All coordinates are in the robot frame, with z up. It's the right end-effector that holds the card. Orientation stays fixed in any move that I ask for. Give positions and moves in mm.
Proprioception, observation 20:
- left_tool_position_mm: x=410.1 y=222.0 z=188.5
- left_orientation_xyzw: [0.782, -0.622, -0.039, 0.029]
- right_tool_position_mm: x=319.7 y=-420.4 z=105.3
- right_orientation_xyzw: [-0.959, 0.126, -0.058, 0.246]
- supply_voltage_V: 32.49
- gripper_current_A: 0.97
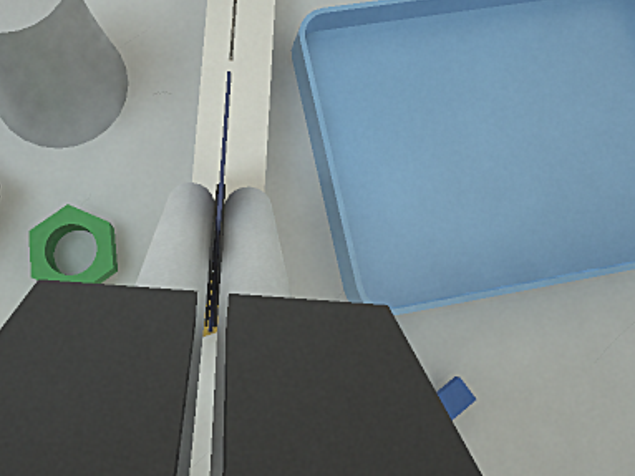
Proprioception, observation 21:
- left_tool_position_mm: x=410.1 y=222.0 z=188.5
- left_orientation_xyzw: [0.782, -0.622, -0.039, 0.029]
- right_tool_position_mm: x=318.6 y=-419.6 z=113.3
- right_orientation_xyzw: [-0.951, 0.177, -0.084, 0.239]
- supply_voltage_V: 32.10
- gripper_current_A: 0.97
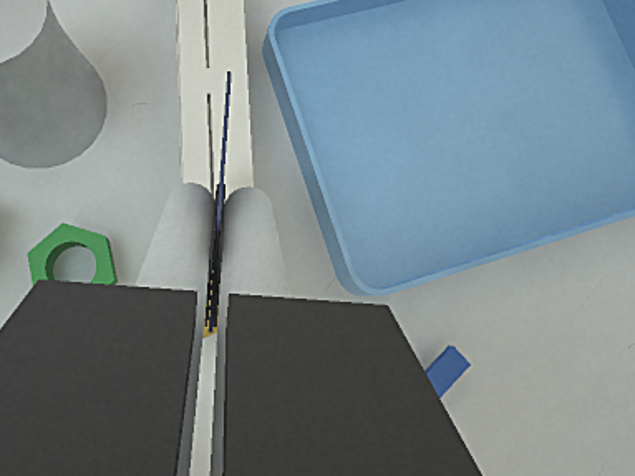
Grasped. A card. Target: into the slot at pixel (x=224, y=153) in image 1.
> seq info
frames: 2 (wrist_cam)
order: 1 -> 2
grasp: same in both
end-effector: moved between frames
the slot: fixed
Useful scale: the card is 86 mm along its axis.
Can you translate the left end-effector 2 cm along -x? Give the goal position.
x=390.1 y=222.0 z=188.5
